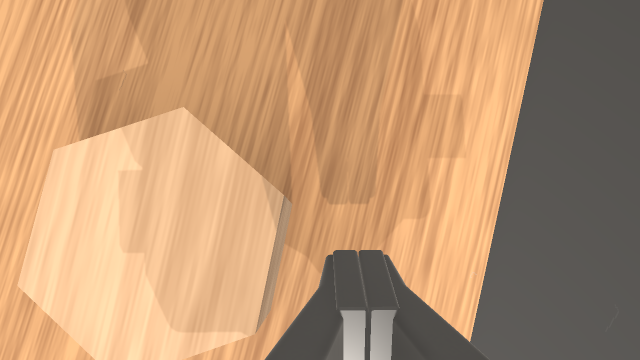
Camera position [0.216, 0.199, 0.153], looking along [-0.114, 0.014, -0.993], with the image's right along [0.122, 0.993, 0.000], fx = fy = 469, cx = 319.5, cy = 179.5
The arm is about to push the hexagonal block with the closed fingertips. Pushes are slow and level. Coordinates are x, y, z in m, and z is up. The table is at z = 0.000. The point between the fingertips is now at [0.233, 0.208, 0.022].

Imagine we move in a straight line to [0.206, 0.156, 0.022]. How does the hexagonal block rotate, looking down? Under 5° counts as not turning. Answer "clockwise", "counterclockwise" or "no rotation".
counterclockwise

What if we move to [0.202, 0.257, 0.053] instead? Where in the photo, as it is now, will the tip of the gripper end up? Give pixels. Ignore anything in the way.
[575, 136]

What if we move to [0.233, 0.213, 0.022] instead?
[378, 290]

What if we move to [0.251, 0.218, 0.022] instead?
[403, 356]
